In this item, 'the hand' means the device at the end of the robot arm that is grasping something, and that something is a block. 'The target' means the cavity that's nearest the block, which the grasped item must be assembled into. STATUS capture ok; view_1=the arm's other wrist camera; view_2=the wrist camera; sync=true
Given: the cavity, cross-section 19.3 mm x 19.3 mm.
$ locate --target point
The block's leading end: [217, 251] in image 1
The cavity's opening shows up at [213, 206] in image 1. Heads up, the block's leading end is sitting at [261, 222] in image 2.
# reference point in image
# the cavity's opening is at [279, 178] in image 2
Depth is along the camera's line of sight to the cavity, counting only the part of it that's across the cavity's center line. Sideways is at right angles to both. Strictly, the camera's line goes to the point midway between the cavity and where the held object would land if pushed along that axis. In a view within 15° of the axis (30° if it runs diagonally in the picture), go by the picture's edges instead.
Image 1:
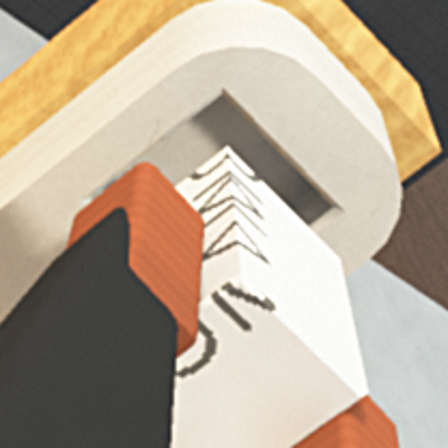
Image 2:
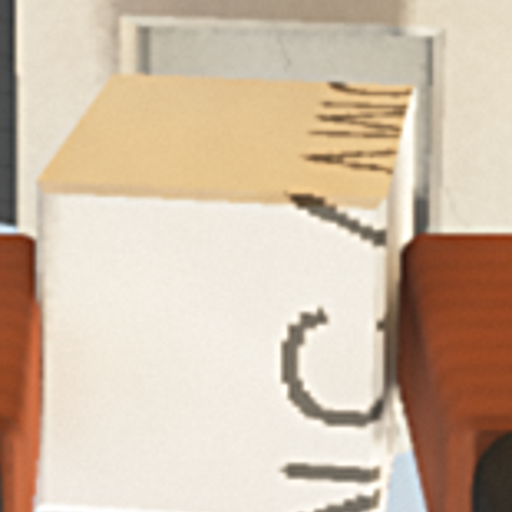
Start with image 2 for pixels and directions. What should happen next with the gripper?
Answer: It's lined up and straight, so push it straight in.
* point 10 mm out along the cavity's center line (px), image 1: [217, 253]
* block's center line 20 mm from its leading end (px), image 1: [227, 362]
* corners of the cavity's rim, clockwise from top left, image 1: [89, 201], [222, 96], [334, 210], [204, 309]
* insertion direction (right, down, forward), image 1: [-0.06, -0.40, 0.92]
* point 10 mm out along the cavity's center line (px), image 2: [261, 223]
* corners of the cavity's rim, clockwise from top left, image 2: [132, 27], [432, 39], [425, 328], [131, 312]
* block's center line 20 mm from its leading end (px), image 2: [218, 329]
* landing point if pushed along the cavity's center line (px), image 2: [278, 179]
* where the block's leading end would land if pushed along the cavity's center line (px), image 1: [213, 206]
